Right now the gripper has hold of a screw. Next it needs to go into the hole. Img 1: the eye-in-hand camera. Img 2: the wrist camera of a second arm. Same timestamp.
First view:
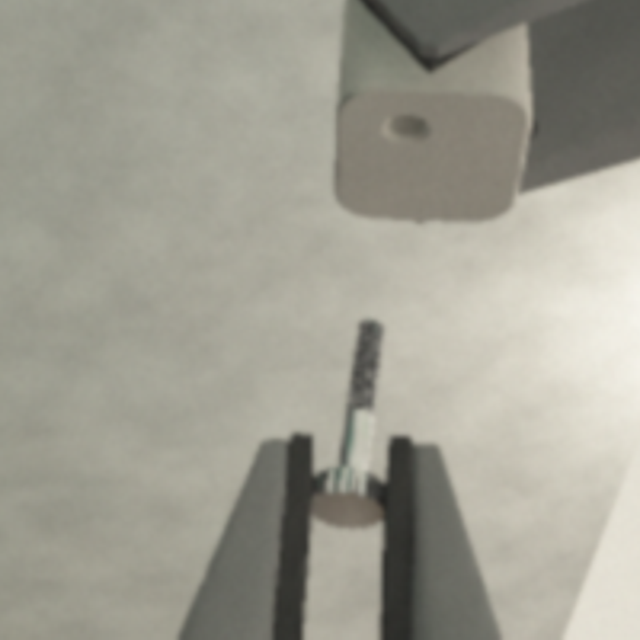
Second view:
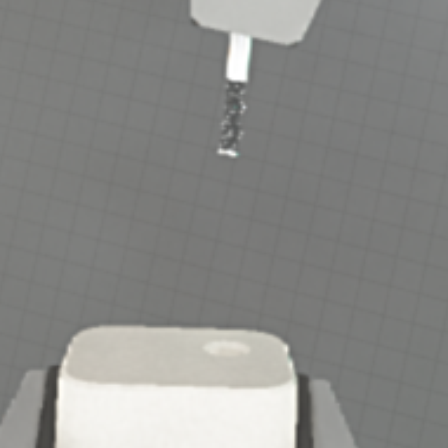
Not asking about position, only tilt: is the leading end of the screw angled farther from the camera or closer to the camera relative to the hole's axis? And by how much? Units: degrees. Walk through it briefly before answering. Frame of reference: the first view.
Leading end at (372, 326)
10 mm back along its center line: (358, 420)
If it were straight, that would be at (368, 425)
The difference has a component of 3.7 px closer to the camera
At about 4.57 px/mm, that's 3.7 / 4.57 = 0.8 mm
Its rear end leans asin(0.8 / 10) = 5° that way, so its leading end points farther from the camera
Answer: 5 degrees farther
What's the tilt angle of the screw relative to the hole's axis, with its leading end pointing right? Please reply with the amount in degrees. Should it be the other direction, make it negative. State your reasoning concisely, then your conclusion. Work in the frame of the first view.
Leading end at (372, 326)
10 mm back along its center line: (358, 420)
If it were straight, that would be at (368, 425)
The difference has a component of 9.6 px left
At about 10.32 px/mm, that's 9.6 / 10.32 = 0.9 mm
Its rear end leans asin(0.9 / 10) = 5° that way, so its leading end points right
Answer: 5
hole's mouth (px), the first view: (406, 129)
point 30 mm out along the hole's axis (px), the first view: (401, 388)
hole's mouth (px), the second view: (227, 348)
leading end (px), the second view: (228, 153)
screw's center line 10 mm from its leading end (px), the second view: (236, 76)
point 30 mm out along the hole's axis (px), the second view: (235, 104)
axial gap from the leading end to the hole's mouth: 23.4 mm
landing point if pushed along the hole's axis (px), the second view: (221, 340)
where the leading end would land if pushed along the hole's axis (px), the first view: (379, 131)
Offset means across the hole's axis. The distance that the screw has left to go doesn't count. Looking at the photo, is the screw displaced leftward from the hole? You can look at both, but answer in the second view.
Yes
